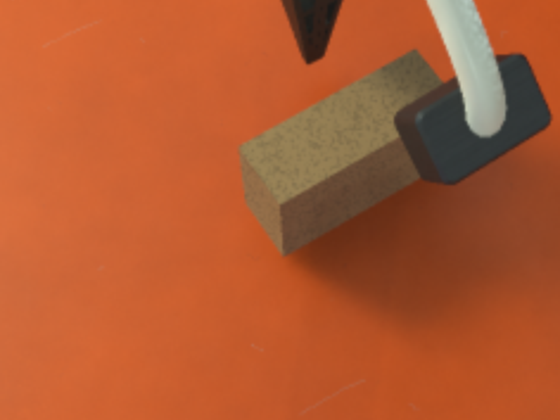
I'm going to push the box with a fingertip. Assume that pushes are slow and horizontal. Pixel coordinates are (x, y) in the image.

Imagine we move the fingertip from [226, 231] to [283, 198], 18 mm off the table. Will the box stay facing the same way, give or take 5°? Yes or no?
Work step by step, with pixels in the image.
In the image, it goes mostly right.
The center of mass is at [348, 154]. Projected to the push's height, it's at [348, 162].
The push's line passes through the center of mass.
Pushing right, through the center of mass, slides it with almost no turn.
Answer: Yes
